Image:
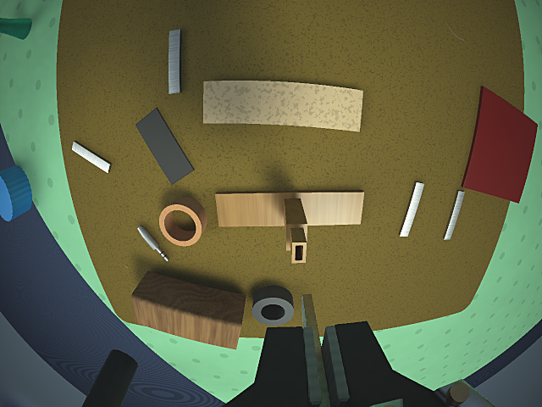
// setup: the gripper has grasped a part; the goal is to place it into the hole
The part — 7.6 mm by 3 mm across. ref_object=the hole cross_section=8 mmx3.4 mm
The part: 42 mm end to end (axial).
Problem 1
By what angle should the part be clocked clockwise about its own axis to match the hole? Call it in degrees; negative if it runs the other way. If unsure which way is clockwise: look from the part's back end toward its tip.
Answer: 0
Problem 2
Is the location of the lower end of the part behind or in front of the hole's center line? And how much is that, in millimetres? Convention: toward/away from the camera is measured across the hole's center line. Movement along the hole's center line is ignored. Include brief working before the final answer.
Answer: Tip at (306, 302), hole at (299, 253)
Gap along the axis ≈ 34.4 mm
Pushed straight in, it lands at (298, 248)
Its miss has a component of 4.4 px toward the viewer
Scale that way ≈ 1.87 px/mm
Offset = 4.4 / 1.87 = 2.4 mm
=> In front, 2.4 mm
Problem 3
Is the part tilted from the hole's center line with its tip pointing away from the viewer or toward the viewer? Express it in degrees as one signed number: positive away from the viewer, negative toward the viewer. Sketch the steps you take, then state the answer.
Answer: If it were straight, the part would be seen about 45° from end-on
It's seen about 41° from end-on
Its back end leans 45 - 41 = 4° toward the viewer, so its tip points away from the viewer
=> 4
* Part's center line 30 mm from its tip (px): (317, 379)
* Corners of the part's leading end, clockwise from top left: (302, 294), (311, 293), (310, 311), (301, 311)
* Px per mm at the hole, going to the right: 2.2
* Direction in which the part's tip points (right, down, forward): [0.02, -0.29, 0.96]
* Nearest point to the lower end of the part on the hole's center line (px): (307, 307)
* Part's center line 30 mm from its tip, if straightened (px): (316, 384)
